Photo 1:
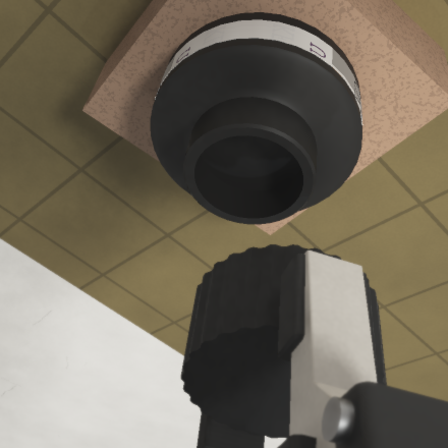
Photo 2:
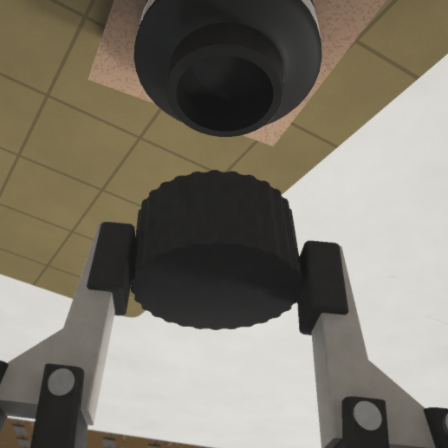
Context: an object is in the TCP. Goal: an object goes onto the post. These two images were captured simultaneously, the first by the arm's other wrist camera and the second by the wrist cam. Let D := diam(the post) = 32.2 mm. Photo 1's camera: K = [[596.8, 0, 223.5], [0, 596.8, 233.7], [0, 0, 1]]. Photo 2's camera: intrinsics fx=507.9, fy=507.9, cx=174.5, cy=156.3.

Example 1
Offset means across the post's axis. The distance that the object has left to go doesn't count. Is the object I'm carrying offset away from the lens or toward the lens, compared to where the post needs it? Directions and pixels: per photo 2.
It's offset away from the lens.

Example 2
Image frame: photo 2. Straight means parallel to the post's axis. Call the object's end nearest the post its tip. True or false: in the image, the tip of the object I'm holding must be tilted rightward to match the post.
True

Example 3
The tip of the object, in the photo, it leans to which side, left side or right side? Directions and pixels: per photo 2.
left

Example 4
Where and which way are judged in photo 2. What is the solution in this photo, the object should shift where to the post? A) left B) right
B

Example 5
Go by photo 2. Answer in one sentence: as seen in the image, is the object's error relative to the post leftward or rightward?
Its error is leftward.
